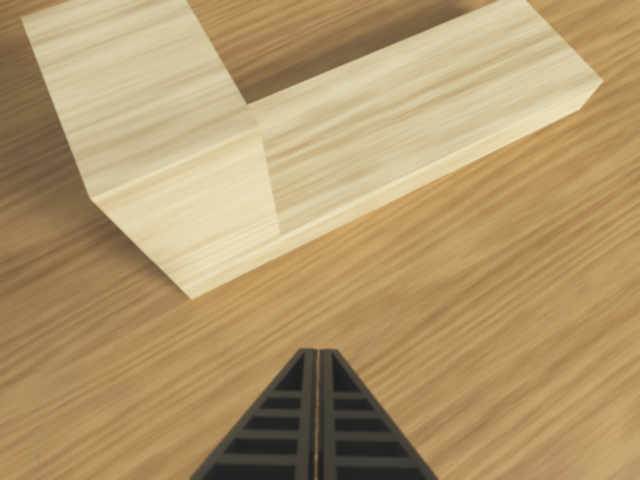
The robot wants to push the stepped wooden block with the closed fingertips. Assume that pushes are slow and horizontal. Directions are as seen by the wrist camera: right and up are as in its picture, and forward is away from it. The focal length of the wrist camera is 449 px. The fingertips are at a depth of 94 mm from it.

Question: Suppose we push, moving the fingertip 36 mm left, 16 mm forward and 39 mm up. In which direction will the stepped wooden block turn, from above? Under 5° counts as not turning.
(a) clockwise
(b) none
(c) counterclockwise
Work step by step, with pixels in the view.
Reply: The push goes from [317, 377] to [170, 198].
In the view, it goes mostly up.
The center of mass is at [303, 135]. Projected to the push's height, it's at [300, 82].
The push's line passes left of the center of mass.
Pushing up, left of the center of mass, turns it clockwise.
Answer: a

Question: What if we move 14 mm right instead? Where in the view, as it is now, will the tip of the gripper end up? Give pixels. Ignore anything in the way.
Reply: [384, 377]

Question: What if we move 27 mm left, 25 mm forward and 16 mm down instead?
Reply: [216, 410]
